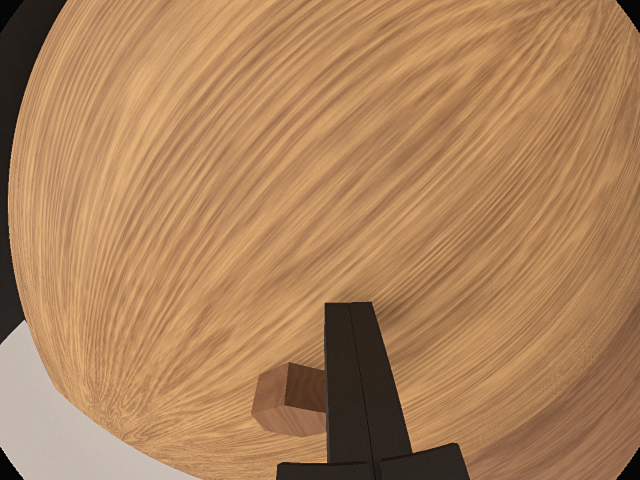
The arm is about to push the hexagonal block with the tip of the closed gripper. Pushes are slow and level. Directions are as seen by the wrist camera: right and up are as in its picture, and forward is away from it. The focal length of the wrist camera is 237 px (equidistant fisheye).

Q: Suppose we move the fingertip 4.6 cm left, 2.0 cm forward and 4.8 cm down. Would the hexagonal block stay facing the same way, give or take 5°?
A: No.

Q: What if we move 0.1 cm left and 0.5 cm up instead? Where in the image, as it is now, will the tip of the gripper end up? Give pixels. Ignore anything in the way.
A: [344, 309]
